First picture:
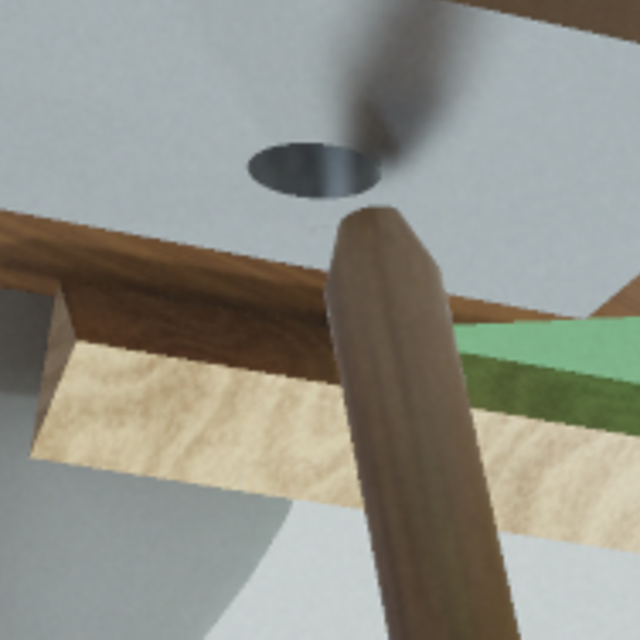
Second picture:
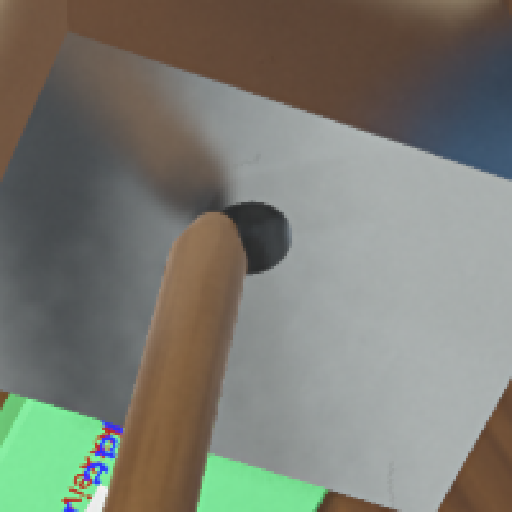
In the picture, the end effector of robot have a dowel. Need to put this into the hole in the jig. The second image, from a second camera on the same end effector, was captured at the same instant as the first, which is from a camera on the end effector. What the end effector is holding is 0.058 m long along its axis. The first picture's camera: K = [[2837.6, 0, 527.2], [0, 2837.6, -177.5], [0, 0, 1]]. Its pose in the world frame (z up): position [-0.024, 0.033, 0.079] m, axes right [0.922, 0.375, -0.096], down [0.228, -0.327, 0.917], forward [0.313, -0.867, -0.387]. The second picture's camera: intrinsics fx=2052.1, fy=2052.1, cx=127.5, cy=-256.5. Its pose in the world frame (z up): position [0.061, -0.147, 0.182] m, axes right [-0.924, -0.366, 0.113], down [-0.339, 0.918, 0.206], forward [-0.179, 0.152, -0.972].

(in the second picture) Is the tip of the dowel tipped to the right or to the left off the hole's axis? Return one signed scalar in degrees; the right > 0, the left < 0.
15
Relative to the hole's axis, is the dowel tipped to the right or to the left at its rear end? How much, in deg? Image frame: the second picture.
15 deg left
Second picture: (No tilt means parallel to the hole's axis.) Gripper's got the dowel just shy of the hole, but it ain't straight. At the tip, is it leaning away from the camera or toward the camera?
Toward
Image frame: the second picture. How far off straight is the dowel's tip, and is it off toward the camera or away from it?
4°, toward the camera
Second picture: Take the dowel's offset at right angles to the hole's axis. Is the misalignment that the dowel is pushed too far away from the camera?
No
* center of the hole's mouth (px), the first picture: [314, 171]
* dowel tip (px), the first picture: [370, 222]
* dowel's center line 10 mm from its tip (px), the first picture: [408, 410]
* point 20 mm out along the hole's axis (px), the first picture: [281, 588]
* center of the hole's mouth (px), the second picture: [249, 238]
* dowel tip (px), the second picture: [215, 229]
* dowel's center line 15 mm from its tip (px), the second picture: [181, 375]
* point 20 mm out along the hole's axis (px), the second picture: [282, 416]
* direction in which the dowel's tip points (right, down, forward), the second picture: [0.19, -0.44, 0.88]
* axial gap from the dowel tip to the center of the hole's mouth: 1.7 mm
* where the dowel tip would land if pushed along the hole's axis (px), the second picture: [213, 216]
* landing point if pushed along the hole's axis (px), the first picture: [372, 190]
